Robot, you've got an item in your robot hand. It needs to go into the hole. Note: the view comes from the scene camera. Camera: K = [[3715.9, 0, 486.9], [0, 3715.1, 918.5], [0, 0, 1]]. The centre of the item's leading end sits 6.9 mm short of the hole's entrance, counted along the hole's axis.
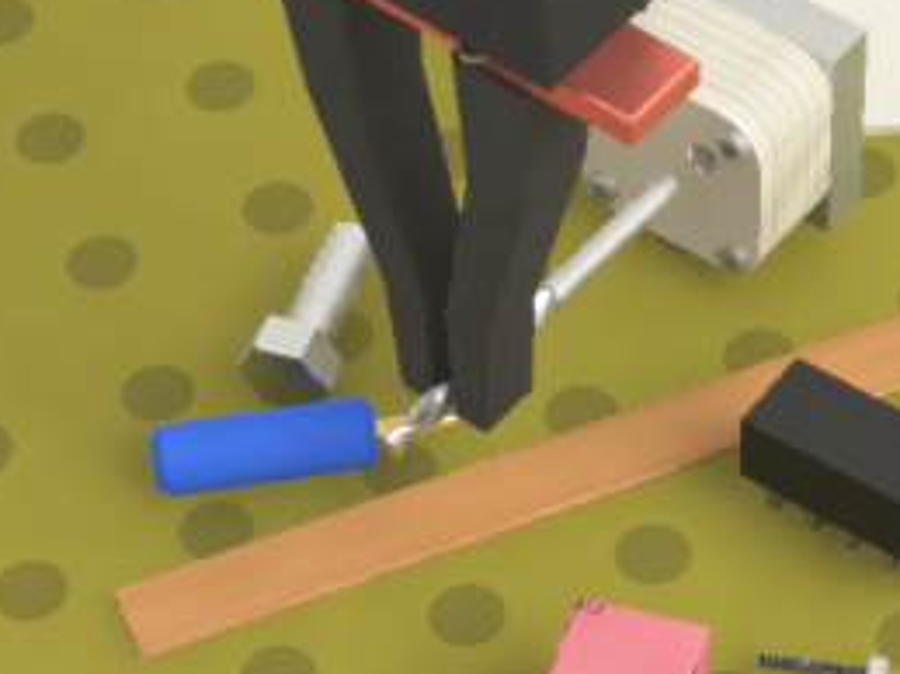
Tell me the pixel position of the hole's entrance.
(704, 160)

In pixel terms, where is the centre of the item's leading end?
(670, 184)

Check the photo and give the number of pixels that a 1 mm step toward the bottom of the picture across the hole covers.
5.7

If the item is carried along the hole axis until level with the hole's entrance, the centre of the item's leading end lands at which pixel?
(693, 161)

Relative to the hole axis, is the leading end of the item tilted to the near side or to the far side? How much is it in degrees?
1° to the near side

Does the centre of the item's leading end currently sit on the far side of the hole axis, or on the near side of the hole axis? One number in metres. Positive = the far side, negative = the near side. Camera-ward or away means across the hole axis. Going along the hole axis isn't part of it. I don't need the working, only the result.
0.0026

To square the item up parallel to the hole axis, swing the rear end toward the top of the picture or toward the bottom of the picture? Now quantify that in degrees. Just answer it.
1° down
